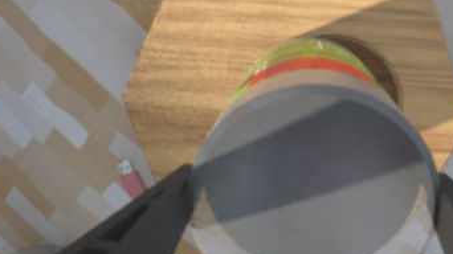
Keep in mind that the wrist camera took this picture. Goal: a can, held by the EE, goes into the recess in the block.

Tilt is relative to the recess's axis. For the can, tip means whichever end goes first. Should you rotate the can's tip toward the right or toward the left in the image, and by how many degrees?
Toward the right, 2°
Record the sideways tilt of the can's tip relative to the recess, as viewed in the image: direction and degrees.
Left, 2°
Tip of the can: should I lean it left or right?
Right.
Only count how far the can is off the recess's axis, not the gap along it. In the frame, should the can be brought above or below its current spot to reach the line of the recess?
Below
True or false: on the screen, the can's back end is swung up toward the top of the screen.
True
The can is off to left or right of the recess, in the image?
Left
